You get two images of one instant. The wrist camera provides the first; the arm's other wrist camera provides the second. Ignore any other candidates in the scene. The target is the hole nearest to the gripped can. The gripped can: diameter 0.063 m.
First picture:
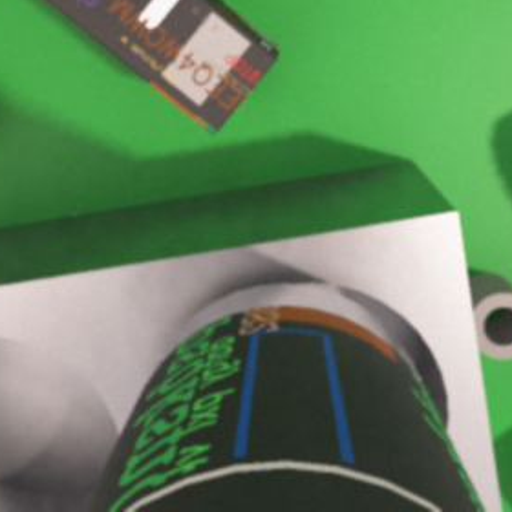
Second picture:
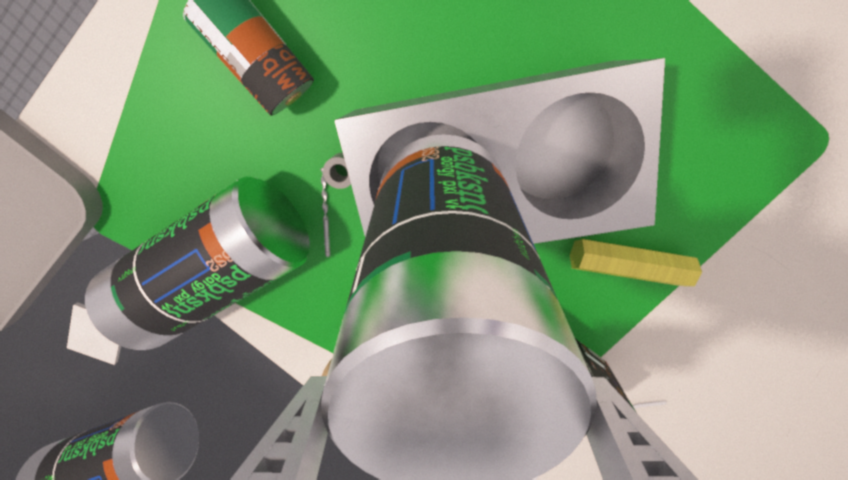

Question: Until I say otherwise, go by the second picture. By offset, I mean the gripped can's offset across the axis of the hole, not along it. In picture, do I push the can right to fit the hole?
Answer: No

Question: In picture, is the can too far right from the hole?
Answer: Yes

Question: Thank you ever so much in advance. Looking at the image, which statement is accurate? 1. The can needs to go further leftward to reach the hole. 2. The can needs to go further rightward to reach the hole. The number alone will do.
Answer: 1

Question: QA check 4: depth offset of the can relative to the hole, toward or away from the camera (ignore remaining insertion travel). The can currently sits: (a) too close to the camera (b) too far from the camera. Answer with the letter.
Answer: b

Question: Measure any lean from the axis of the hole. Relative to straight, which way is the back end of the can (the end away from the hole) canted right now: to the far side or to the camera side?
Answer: Far side
